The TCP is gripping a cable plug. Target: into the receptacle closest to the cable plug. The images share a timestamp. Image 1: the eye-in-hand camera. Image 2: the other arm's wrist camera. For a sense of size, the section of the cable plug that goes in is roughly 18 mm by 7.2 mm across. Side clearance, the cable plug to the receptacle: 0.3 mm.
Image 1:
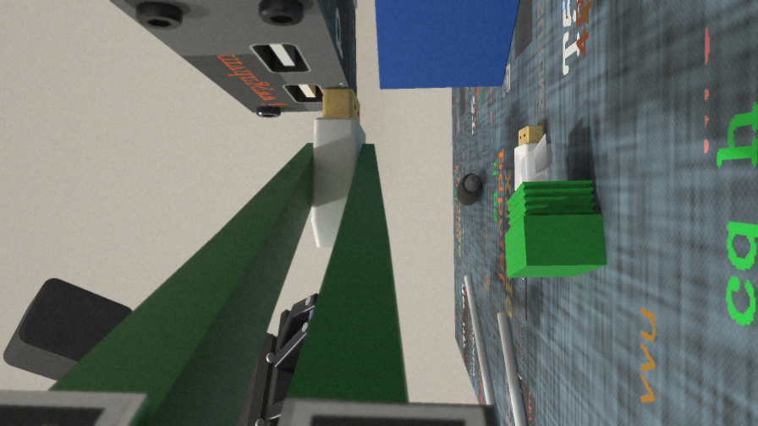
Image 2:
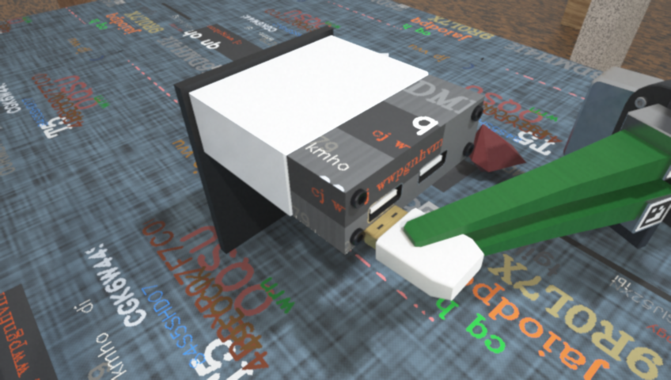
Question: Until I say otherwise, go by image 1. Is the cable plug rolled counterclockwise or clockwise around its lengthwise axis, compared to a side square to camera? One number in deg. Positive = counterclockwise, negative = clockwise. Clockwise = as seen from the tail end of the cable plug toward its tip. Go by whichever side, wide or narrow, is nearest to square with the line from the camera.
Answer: 8
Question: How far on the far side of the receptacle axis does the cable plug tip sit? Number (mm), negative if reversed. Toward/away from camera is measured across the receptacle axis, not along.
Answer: 1.6
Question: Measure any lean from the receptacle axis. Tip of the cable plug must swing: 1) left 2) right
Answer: 1
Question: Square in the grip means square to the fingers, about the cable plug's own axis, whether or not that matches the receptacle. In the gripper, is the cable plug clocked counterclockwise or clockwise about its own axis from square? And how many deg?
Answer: 2° counterclockwise
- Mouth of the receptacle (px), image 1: (306, 93)
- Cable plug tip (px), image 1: (342, 96)
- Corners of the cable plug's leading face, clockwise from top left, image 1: (322, 87), (353, 88), (360, 104), (333, 104)
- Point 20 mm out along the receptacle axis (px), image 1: (308, 176)
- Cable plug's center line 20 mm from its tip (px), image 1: (340, 177)
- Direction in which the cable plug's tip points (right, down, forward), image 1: [0.03, -1.00, 0.02]
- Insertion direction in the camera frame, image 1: [-0.02, -1.00, 0.03]
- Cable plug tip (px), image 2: (380, 223)
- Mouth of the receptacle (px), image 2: (385, 202)
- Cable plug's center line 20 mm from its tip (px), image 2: (424, 250)
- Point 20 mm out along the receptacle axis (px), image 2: (431, 230)
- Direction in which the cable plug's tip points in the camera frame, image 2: [-0.71, -0.43, 0.56]
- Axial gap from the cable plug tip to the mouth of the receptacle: 0.3 mm
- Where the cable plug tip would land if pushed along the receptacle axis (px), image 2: (379, 222)
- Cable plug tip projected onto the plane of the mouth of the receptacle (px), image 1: (342, 95)
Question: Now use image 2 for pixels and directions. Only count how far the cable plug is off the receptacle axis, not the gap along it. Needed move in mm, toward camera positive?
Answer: 4.8 mm
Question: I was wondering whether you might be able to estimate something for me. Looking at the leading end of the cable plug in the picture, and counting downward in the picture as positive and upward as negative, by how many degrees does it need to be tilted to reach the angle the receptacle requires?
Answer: -2°
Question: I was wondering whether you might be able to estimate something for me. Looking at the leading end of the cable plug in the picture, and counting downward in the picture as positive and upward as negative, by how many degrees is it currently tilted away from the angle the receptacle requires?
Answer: +2°
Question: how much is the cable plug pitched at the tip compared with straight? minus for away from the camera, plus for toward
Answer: -2°
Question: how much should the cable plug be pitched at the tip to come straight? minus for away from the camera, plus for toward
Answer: +2°
